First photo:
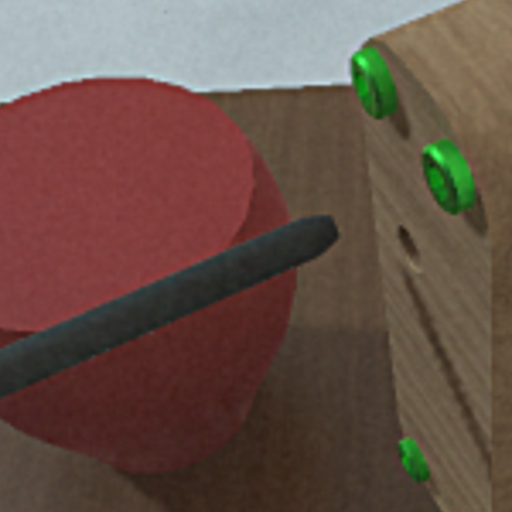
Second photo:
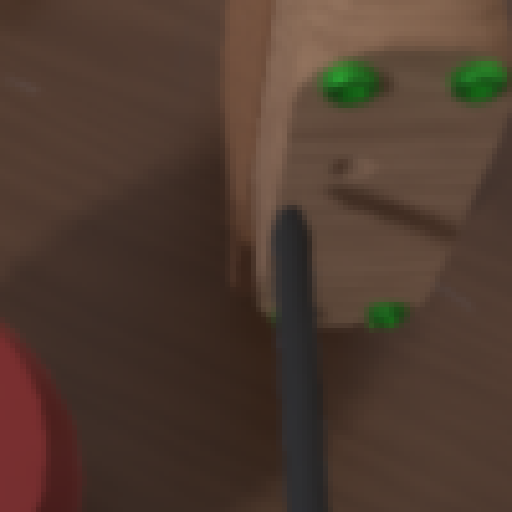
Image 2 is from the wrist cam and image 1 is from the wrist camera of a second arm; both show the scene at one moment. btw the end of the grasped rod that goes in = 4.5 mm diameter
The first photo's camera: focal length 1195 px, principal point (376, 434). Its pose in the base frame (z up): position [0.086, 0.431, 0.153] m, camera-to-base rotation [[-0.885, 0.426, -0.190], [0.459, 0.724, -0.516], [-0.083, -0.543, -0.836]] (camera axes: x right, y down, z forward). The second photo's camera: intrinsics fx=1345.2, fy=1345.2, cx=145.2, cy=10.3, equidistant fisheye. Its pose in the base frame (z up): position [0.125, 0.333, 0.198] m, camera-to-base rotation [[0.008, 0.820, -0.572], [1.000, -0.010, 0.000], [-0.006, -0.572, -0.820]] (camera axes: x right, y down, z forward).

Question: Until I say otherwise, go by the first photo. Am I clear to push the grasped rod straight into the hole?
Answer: Not yet. Shift the grasped rod 0.53 cm down in the image and 0.56 cm closer to the camera. Then guide it straight in.
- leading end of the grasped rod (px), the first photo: (333, 226)
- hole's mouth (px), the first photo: (409, 249)
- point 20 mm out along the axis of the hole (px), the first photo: (230, 330)
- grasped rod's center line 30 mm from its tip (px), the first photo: (66, 344)
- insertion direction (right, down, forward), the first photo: [0.88, -0.43, 0.19]
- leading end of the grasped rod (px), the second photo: (289, 210)
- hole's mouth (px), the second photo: (352, 167)
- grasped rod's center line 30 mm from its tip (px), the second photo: (305, 464)
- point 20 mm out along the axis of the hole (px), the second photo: (367, 328)
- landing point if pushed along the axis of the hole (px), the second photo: (287, 172)
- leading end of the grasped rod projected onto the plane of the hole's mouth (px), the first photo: (375, 208)
